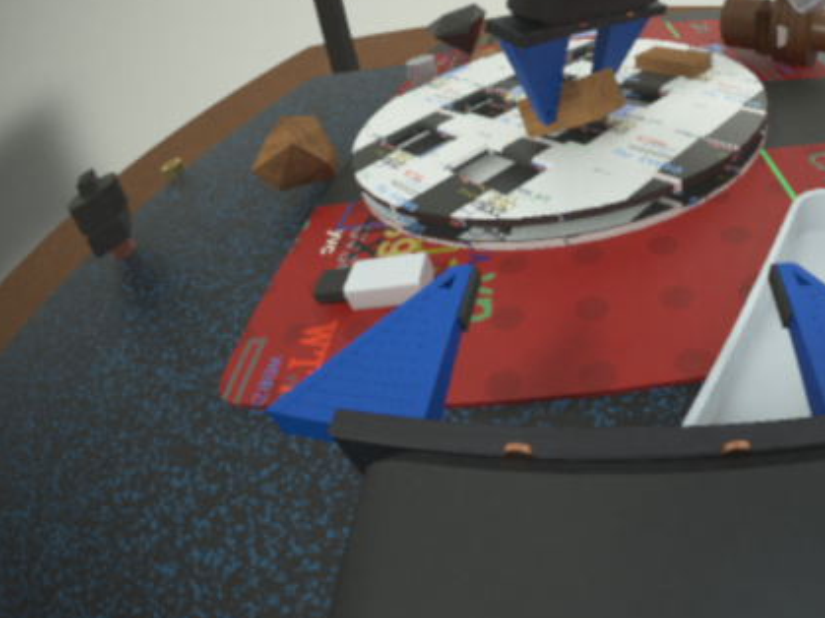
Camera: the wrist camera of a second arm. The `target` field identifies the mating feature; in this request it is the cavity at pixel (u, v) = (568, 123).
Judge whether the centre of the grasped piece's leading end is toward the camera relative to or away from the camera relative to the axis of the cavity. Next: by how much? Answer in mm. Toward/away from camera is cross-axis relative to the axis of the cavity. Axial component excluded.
Hard to tell from this view: probably between 26 mm toward and 14 mm toward. I'd look again from closer, or from another side.
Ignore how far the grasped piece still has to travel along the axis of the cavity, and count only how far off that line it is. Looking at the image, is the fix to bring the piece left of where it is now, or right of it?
The fix is to bring it left.
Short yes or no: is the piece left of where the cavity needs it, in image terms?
No
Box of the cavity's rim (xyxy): [522, 107, 617, 143]
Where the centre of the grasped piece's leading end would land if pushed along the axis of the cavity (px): (578, 139)
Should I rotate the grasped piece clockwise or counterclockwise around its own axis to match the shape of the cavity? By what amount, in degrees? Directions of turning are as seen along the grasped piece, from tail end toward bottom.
Clockwise, 3 degrees
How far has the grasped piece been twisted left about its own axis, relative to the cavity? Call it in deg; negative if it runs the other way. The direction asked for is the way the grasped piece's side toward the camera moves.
-3
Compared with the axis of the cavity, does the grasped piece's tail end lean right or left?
Left
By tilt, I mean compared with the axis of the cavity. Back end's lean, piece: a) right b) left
b
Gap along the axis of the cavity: 9 mm
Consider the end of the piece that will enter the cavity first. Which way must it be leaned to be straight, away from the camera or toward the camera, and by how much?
Away from the camera, 19°
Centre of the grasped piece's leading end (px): (576, 122)
